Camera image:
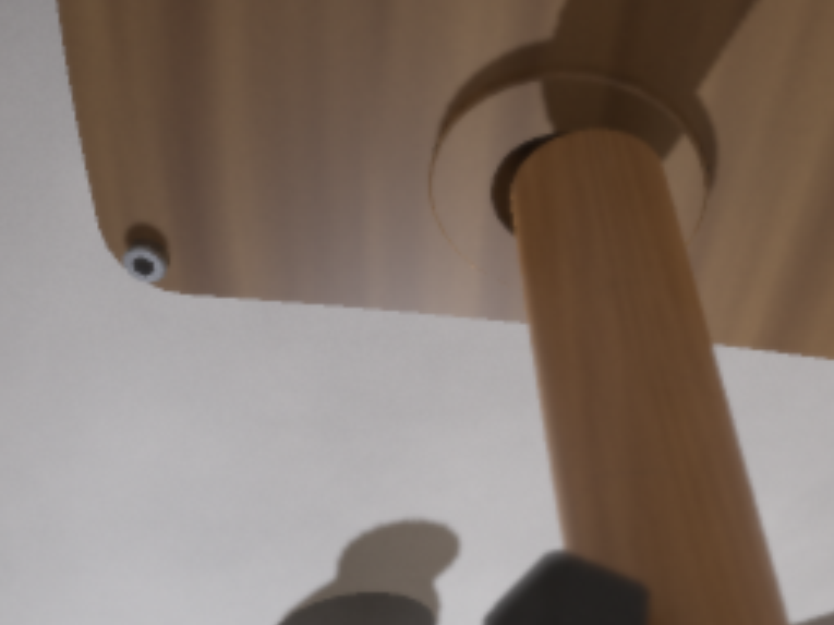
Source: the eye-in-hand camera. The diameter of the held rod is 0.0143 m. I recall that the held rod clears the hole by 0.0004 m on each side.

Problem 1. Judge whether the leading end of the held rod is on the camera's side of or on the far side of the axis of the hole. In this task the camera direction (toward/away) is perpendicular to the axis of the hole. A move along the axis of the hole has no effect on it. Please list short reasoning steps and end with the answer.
Tip at [588, 189], hole at [567, 196]
Gap along the axis ≈ 4.4 mm
Pushed straight in, it lands at [590, 162]
Its miss has a component of 35.4 px towards the camera
Scale that way ≈ 8.35 px/mm
Offset = 35.4 / 8.35 = 4.2 mm
Answer: camera's side
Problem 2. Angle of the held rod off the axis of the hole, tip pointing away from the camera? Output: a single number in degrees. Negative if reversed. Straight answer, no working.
-5
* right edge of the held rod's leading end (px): [664, 185]
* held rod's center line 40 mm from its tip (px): [673, 584]
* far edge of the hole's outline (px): [562, 254]
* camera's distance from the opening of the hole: 10.1 cm
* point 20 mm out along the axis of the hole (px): [554, 340]
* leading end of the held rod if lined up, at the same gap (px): [564, 223]
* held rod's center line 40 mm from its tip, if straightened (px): [569, 561]
